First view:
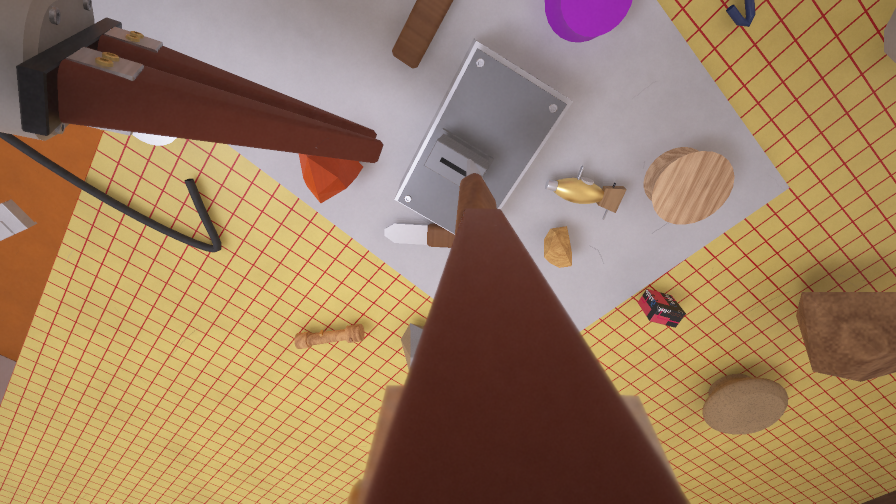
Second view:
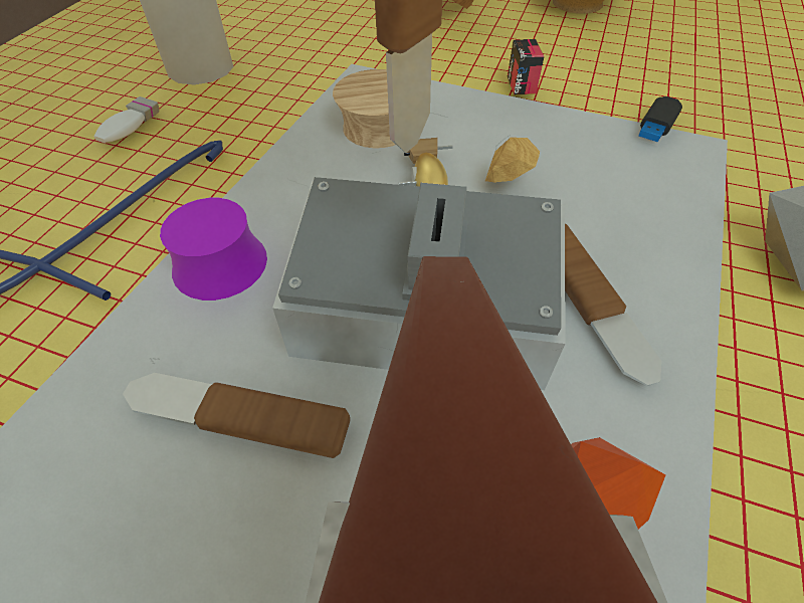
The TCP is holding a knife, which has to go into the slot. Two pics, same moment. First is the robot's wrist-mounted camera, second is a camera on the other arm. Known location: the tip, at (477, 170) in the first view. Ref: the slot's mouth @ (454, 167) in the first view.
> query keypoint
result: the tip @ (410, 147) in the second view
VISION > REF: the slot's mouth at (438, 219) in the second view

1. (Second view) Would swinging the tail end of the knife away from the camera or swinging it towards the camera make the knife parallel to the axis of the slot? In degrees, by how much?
towards, 6.0°
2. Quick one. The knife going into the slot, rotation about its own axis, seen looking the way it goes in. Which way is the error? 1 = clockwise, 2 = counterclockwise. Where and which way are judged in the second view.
1
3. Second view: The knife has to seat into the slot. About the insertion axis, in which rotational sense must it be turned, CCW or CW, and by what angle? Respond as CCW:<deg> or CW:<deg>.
CCW:29.8
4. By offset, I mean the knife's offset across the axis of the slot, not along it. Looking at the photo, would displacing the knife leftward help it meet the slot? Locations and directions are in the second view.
No
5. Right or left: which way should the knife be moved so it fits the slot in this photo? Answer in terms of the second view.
right
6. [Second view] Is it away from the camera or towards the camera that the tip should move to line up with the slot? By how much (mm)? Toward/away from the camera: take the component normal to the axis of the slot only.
towards, 12 mm
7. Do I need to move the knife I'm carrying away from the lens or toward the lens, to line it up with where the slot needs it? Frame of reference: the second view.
I need to move it toward the lens.
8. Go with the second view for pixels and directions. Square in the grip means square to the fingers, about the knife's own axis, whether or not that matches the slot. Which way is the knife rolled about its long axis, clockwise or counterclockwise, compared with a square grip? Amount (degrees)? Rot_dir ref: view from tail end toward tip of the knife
counterclockwise, 30.7°
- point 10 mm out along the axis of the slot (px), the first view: (452, 171)
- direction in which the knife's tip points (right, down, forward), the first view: [0.07, -0.47, 0.88]
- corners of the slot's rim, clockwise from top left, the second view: (437, 198), (445, 198), (439, 241), (431, 240)
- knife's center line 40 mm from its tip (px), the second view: (409, 15)
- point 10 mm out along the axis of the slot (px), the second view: (439, 199)
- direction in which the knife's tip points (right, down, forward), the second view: [0.03, 0.58, 0.82]
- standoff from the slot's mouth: 21 mm
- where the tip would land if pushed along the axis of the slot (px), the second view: (411, 192)
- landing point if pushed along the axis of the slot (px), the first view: (480, 160)
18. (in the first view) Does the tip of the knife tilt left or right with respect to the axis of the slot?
left
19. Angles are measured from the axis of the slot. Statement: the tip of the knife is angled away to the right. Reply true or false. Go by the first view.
false
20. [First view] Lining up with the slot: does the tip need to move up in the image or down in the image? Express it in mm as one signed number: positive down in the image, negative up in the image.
4
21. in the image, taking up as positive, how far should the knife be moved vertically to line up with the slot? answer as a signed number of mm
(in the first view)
-4 mm
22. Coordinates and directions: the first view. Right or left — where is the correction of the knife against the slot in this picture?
Left
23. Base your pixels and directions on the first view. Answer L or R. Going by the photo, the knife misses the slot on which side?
R
